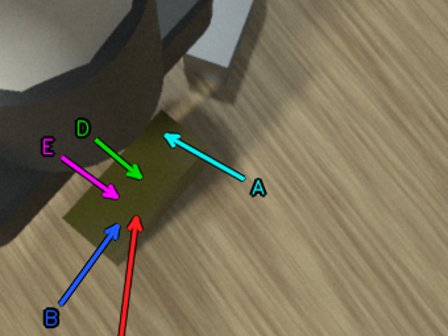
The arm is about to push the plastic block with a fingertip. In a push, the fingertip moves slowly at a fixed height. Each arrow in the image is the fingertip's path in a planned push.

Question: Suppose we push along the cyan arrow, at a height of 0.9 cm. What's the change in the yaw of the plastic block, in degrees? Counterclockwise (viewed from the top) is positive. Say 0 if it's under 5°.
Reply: 45
